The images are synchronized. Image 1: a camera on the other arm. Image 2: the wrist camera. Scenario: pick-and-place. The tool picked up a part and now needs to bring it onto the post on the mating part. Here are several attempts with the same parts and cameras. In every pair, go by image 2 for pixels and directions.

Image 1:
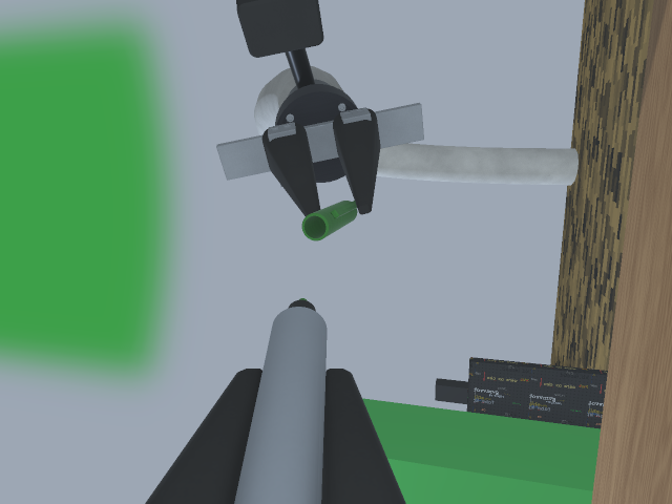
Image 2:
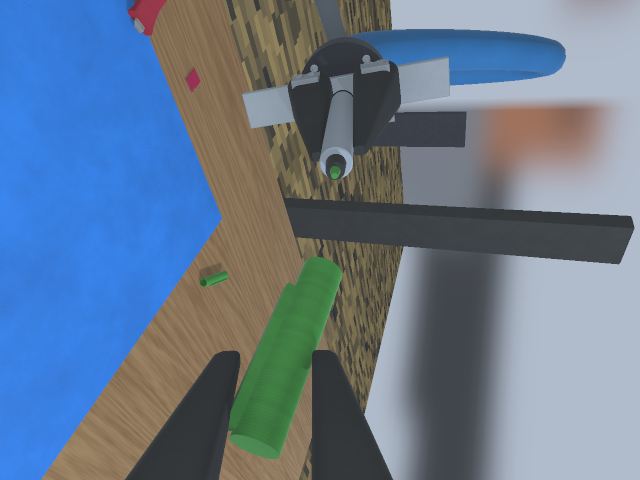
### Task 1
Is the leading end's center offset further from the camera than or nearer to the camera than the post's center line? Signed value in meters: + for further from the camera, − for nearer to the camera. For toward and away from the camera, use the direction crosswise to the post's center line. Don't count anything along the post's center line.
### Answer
0.0025
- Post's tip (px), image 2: (334, 176)

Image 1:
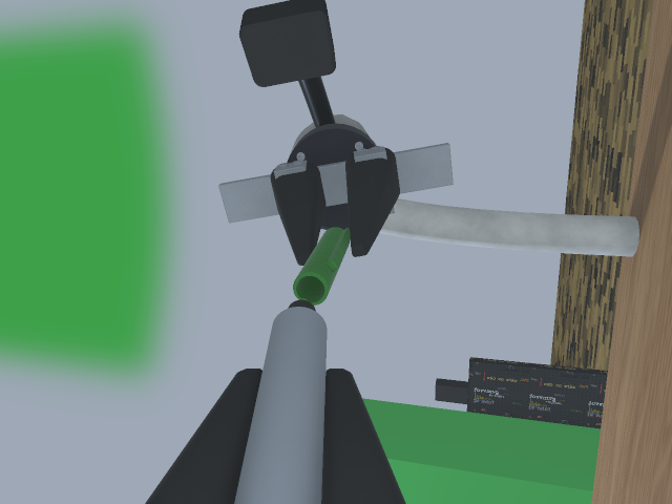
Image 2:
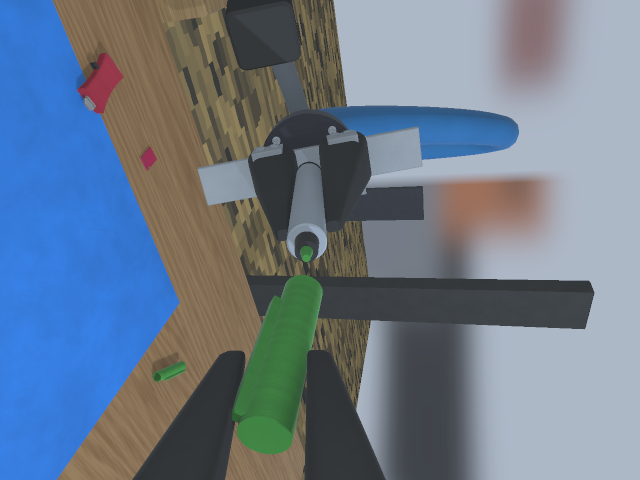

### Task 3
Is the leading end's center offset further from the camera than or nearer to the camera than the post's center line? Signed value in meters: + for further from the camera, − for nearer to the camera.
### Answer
0.0041
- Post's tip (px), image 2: (306, 258)

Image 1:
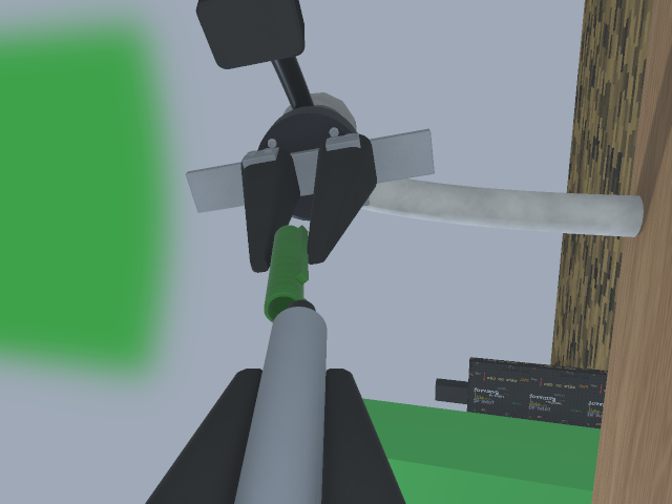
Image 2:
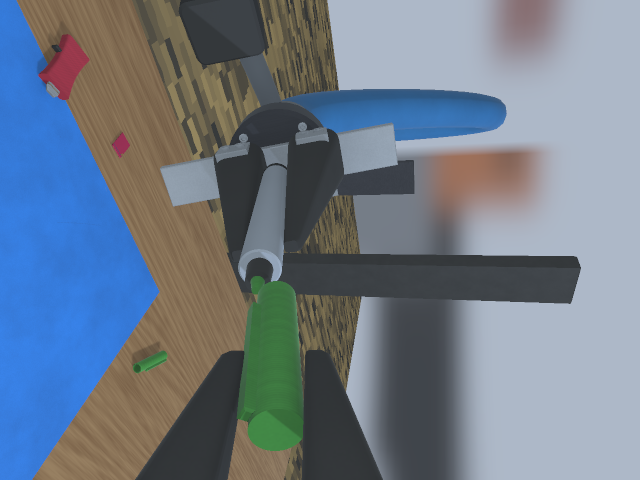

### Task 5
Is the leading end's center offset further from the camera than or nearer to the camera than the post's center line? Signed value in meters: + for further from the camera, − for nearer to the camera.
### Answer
0.0009
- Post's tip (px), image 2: (256, 290)
